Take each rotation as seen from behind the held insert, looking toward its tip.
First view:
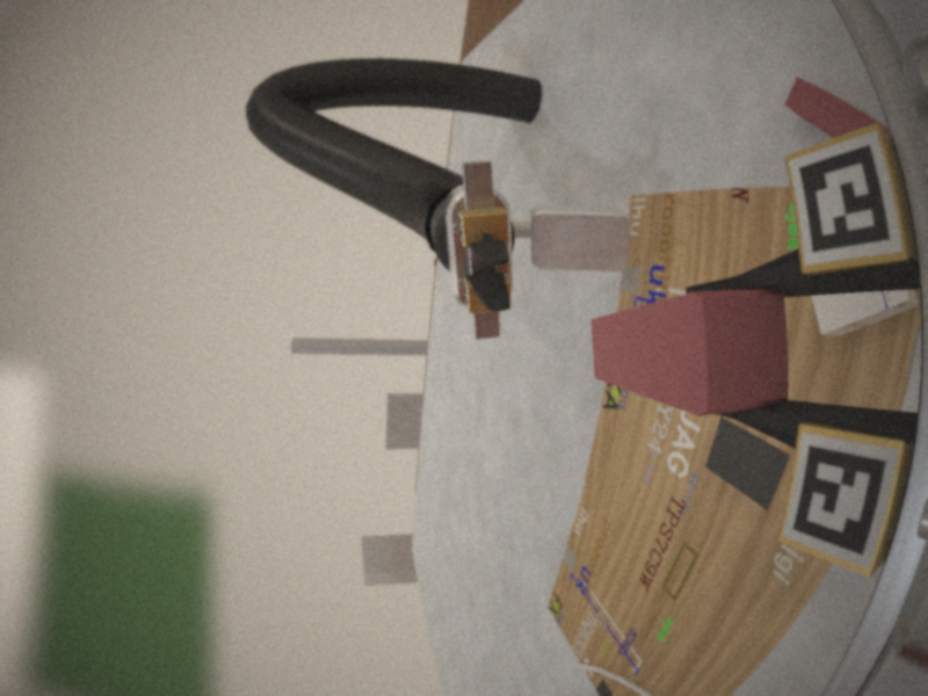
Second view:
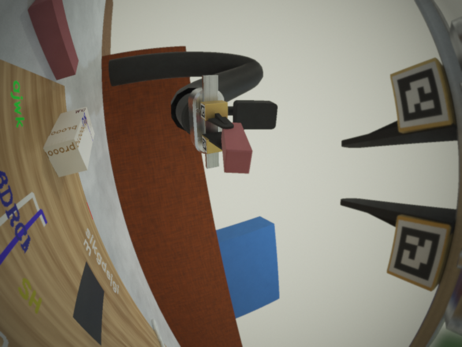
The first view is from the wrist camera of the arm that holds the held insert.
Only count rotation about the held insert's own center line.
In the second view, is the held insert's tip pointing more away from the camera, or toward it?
Toward
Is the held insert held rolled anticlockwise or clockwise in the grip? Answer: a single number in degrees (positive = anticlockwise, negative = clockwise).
5
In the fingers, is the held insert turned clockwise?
No
